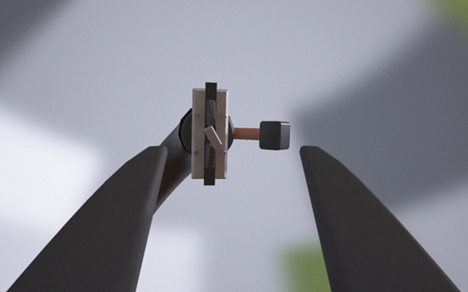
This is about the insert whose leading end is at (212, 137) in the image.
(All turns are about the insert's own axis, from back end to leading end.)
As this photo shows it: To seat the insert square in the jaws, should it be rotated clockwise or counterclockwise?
Clockwise
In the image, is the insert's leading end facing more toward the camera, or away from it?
Toward
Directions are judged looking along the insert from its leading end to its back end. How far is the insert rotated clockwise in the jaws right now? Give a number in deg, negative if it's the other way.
-30
